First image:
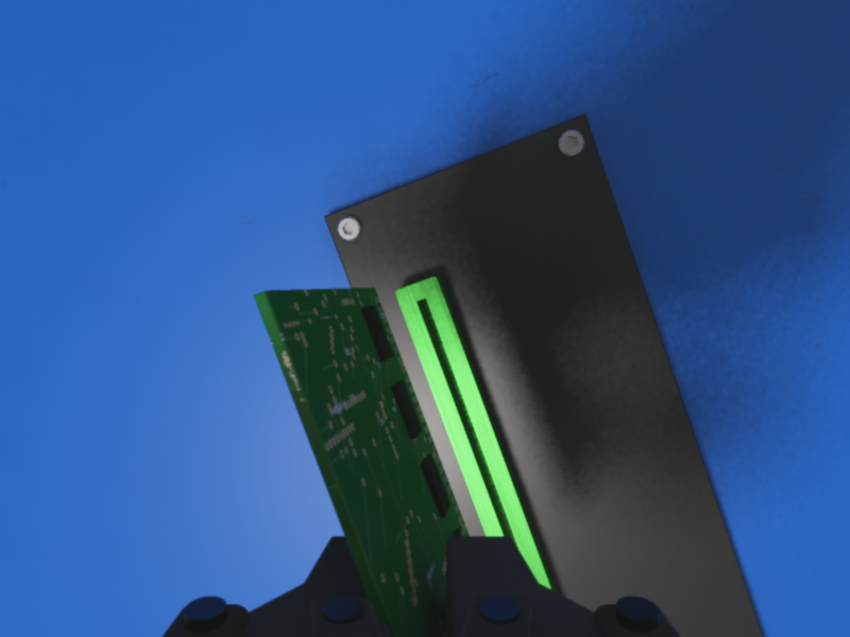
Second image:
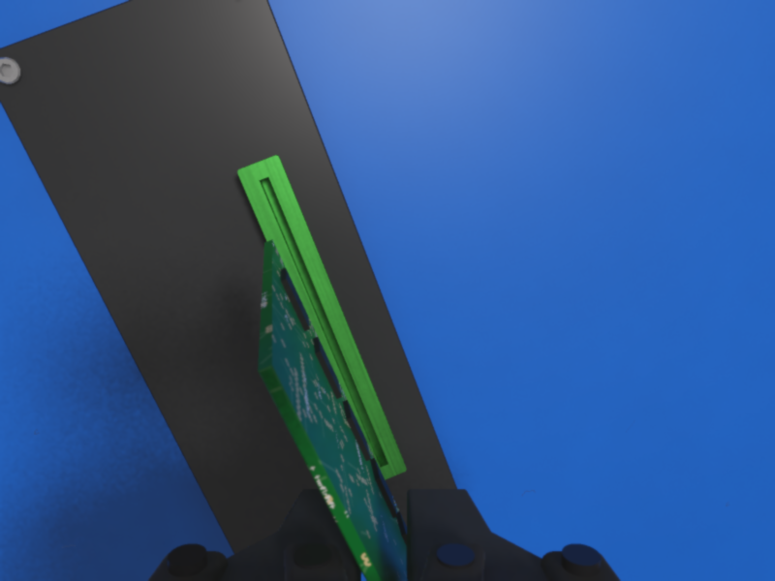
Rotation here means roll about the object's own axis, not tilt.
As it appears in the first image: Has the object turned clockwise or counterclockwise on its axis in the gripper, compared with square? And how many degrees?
21° counterclockwise
